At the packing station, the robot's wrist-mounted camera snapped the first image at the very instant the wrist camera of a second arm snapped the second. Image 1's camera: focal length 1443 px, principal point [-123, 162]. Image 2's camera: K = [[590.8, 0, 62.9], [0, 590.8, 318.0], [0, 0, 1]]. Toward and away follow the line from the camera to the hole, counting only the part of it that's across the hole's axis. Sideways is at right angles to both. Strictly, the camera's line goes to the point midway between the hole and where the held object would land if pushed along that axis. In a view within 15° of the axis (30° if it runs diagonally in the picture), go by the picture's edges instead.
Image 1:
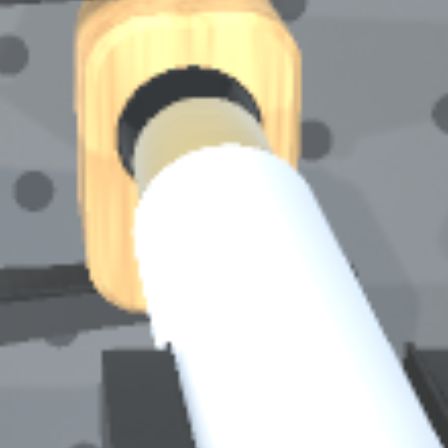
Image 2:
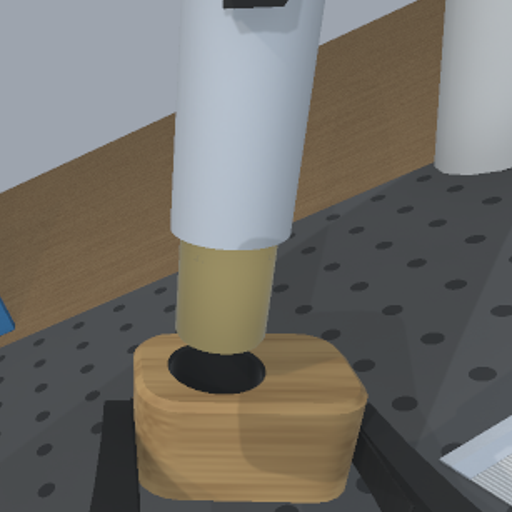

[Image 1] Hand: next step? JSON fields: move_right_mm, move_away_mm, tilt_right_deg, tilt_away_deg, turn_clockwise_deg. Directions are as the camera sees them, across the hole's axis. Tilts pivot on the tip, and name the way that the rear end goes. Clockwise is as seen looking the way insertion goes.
{"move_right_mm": -0.3, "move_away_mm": -0.2, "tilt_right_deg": 0, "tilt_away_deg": 0, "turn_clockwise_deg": 0}
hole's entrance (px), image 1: [189, 134]
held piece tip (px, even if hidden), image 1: [199, 157]
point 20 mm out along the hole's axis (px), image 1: [211, 198]
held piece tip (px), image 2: [219, 332]
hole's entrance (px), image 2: [215, 366]
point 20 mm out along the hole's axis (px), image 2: [224, 272]
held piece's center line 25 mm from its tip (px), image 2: [231, 204]
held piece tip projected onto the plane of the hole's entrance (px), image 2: [216, 365]
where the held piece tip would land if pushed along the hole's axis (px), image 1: [191, 135]
